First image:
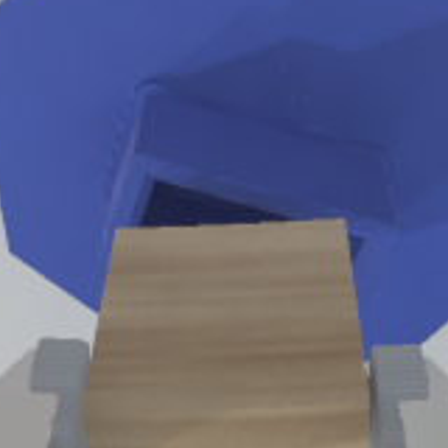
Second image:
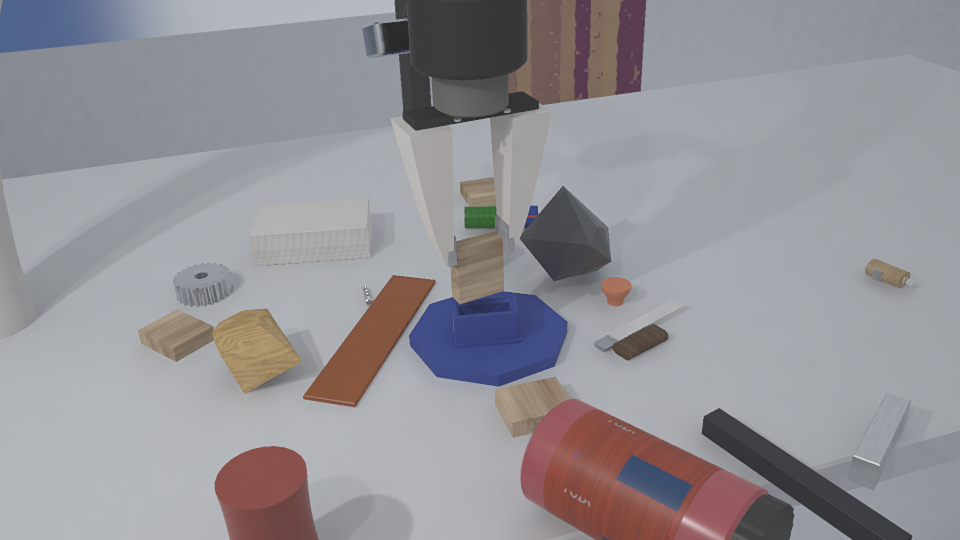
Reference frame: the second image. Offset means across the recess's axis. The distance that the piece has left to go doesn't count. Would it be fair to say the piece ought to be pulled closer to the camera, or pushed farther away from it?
pulled
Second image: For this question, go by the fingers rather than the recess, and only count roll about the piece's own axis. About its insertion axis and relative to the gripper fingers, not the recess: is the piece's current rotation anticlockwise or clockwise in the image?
anticlockwise
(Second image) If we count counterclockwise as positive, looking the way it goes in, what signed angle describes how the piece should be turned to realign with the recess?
-21.9°
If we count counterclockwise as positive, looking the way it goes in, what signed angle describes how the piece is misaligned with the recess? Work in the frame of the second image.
21.9°
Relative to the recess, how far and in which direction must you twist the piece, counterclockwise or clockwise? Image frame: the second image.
Twist it 21.9° clockwise.
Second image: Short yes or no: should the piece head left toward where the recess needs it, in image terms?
No
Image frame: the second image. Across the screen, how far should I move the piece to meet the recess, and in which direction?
4.3 mm to the right
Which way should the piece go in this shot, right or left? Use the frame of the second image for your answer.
It should go right.
